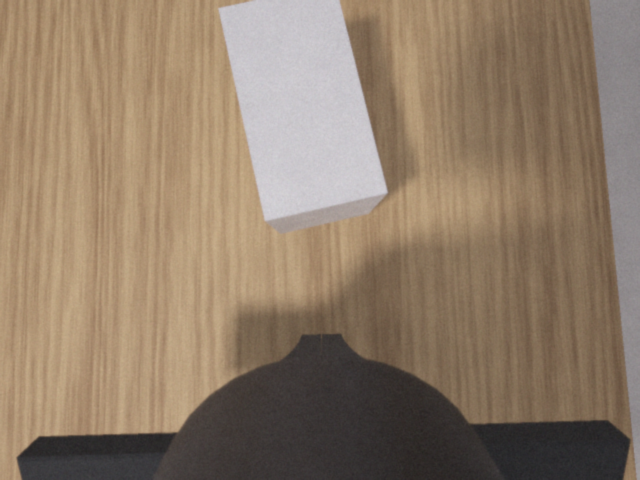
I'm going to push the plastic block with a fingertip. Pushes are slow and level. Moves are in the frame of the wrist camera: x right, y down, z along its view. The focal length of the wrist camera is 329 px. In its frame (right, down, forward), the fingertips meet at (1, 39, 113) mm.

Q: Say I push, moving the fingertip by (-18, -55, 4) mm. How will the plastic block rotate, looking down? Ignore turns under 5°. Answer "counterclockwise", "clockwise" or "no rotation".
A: clockwise

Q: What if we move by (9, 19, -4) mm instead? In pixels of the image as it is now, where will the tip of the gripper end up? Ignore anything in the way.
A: (350, 415)

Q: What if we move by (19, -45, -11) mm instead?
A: (381, 221)
